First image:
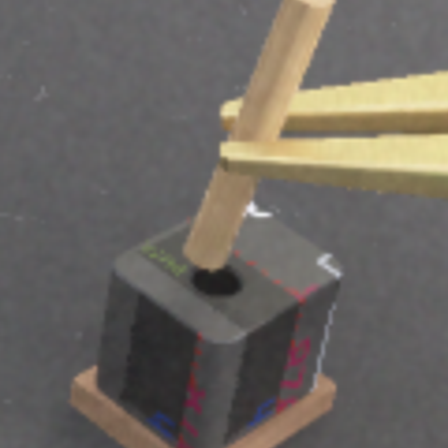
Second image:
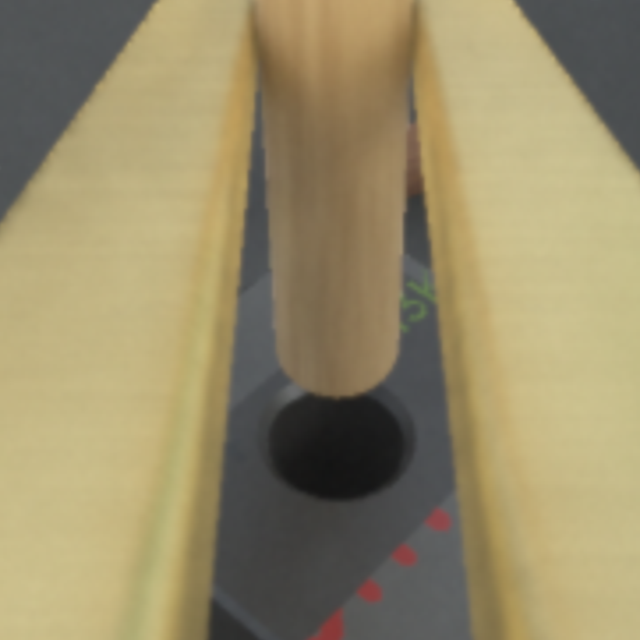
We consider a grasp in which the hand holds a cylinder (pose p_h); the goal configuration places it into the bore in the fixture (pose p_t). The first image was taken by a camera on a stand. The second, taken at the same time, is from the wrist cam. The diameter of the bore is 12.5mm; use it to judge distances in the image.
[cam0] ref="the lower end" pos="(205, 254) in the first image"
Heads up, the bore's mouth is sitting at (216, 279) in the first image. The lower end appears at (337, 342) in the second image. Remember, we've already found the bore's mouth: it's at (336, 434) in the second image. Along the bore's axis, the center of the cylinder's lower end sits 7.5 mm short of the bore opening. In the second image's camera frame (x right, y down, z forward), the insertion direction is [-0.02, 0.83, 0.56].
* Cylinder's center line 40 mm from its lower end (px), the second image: (334, 27)
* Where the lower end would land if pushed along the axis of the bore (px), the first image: (201, 277)
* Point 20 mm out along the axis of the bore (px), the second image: (343, 276)
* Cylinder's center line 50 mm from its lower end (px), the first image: (267, 102)
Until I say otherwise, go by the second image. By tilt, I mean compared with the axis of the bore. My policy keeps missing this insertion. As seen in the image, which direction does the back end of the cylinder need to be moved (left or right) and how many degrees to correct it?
Right, 1.6 degrees
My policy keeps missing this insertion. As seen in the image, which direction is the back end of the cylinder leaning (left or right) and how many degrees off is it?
Left, 1.6 degrees
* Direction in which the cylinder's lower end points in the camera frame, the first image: [-0.28, 0.77, 0.58]
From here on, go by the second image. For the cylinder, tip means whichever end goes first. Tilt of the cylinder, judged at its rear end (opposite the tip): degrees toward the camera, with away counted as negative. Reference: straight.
9.1°
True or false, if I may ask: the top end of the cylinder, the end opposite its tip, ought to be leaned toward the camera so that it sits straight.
False
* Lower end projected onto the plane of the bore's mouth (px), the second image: (334, 398)
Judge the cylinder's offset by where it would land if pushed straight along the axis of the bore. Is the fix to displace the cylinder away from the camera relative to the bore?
No
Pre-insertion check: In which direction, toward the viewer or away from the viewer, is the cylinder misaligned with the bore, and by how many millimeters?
Away from the viewer, 4.1 mm
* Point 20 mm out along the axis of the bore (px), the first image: (228, 217)
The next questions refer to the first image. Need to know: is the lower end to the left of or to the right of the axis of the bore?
Left
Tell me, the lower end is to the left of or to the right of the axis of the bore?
Left
